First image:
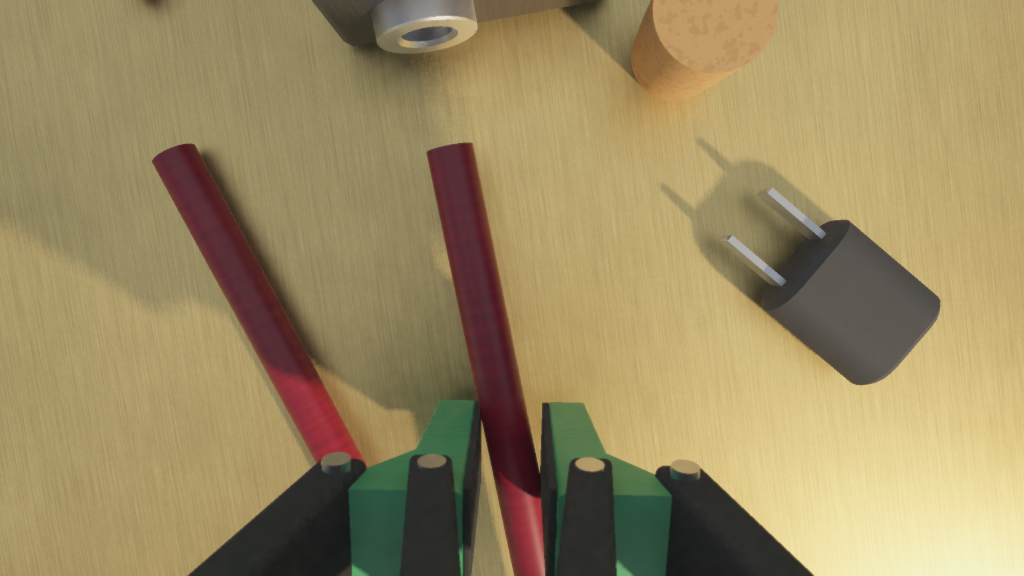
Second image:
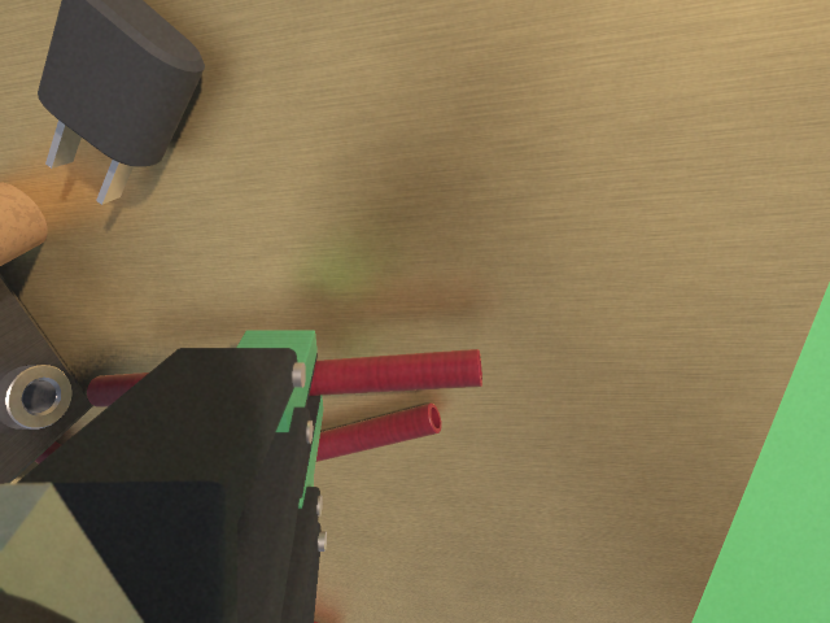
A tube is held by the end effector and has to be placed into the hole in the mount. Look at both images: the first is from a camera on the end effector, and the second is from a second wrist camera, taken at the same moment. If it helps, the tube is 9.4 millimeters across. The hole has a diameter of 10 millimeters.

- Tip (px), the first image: [449, 148]
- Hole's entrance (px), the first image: [427, 37]
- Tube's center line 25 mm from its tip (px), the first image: [475, 273]
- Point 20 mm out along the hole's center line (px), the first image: [447, 140]
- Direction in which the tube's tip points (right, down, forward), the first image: [-0.20, -0.98, -0.07]
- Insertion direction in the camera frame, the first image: [-0.18, -0.98, -0.05]
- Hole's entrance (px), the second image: [42, 396]
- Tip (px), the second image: [101, 391]
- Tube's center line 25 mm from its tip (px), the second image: [172, 386]
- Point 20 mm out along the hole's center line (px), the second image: [94, 394]
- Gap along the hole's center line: 21.2 mm
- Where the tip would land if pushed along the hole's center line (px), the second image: [45, 393]
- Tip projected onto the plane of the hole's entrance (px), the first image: [429, 39]
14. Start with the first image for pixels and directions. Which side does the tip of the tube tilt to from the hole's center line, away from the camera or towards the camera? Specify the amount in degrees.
1 degree towards
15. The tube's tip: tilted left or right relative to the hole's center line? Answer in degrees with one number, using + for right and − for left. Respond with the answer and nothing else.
-1
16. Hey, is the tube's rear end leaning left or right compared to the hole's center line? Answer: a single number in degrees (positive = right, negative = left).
1
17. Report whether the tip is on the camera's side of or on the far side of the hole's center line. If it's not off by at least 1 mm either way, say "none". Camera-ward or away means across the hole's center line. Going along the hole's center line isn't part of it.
Far side
